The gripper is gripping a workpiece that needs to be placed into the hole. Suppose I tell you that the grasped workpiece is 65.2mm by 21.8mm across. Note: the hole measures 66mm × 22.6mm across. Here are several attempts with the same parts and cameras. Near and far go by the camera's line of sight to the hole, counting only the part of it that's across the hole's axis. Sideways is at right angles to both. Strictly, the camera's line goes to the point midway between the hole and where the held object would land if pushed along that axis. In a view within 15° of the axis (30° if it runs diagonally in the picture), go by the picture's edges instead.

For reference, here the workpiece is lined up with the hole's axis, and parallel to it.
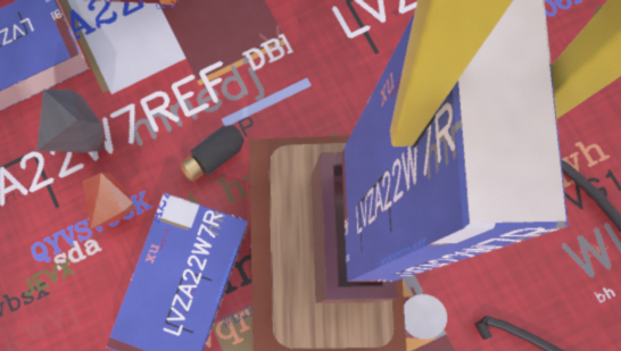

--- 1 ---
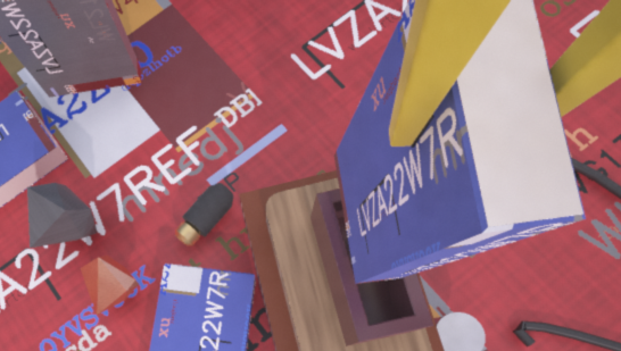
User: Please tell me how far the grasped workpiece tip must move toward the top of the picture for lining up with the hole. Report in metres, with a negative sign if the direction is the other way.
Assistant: -0.0179

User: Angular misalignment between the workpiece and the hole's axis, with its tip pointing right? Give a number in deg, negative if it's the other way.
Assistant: -2

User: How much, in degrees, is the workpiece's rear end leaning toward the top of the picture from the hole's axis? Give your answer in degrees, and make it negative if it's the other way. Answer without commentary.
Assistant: -6

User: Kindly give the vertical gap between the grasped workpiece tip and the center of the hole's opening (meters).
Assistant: 0.0110 m

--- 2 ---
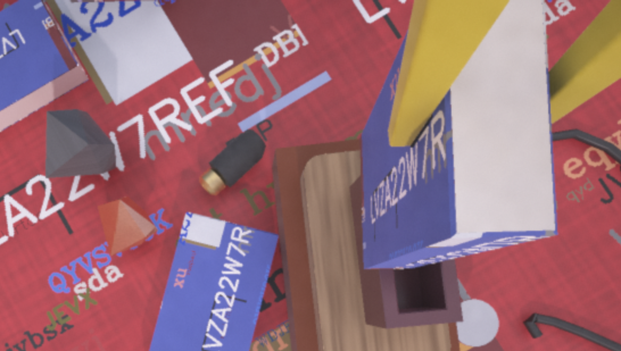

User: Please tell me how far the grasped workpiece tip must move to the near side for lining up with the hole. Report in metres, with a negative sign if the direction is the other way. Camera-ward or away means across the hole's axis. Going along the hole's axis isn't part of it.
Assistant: -0.0039

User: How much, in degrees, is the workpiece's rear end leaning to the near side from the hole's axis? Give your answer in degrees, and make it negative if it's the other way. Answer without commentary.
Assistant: 5

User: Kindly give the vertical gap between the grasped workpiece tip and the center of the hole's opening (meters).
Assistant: 0.0012 m

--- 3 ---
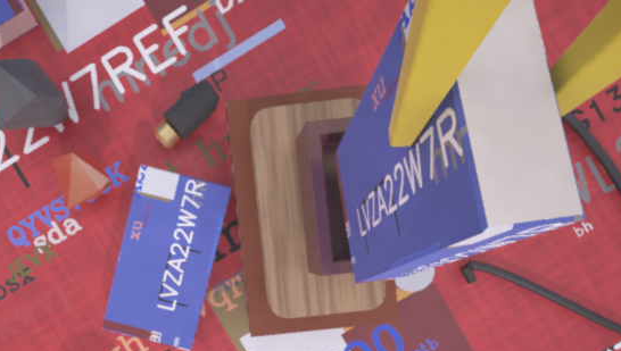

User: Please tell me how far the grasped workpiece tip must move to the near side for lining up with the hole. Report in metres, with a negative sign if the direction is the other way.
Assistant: 0.0015

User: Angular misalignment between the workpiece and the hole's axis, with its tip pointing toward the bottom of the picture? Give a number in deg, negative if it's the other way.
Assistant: 10

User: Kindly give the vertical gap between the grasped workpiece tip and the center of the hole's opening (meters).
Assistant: 0.0116 m

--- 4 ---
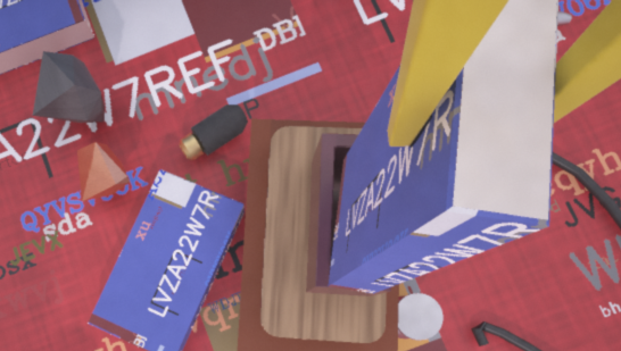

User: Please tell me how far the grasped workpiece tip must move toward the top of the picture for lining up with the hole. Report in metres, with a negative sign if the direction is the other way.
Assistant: 0.0089

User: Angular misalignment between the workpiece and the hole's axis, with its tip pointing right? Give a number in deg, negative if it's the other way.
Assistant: -3

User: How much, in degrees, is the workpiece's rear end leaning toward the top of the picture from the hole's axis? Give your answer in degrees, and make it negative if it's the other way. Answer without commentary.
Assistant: 3

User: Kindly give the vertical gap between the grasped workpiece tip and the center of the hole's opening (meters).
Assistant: 0.0043 m

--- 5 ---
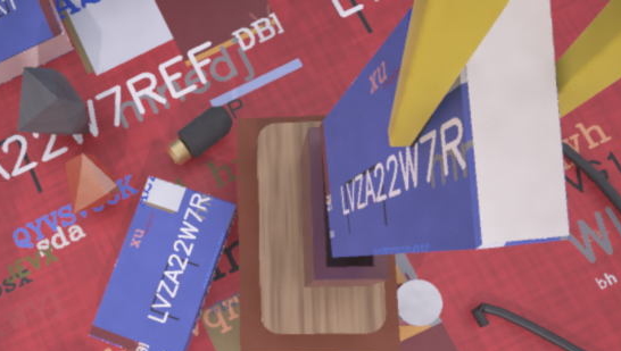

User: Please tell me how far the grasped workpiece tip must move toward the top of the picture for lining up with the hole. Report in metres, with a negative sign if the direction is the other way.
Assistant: -0.0044

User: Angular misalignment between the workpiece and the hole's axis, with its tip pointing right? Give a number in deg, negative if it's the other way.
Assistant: -5

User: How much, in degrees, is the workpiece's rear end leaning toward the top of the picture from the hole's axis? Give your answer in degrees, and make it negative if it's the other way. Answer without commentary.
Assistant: -8

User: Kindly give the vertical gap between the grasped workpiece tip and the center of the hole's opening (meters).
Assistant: 0.0056 m

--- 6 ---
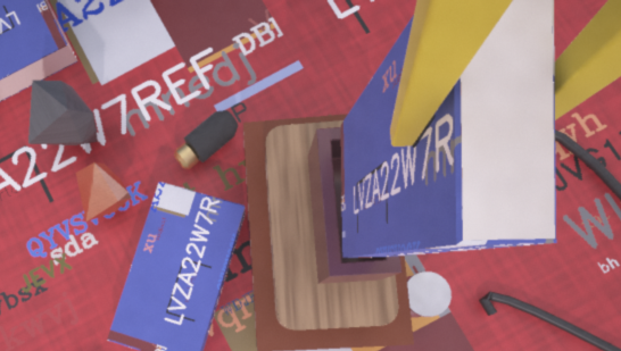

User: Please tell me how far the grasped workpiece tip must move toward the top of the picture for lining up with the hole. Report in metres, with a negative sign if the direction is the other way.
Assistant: 0.0000

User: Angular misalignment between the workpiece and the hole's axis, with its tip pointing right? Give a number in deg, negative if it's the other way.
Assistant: -1

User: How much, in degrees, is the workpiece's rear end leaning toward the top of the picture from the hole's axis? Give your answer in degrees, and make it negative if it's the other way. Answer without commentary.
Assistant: -7

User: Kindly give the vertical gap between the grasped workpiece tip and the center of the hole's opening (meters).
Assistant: 0.0125 m

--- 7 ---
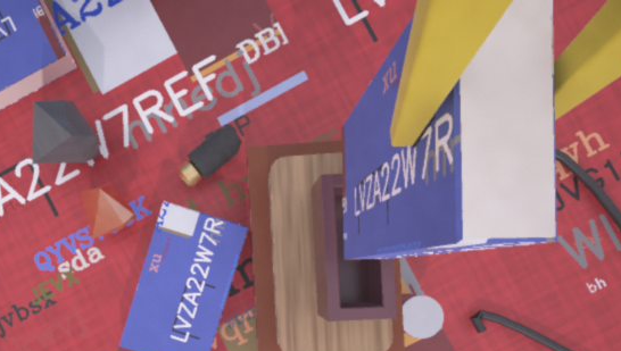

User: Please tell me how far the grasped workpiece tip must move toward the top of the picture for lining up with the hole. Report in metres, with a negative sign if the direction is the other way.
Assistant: -0.0249

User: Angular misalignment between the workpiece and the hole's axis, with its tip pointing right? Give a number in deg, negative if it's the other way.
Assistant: 0

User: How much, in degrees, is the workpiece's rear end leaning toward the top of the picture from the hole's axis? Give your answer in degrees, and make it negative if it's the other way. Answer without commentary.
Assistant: 0

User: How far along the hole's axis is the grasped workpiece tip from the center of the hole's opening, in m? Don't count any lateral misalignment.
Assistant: Can't tell exactly from nearly end-on: about 0.0130 to 0.0390 m. A look from the side would settle it.
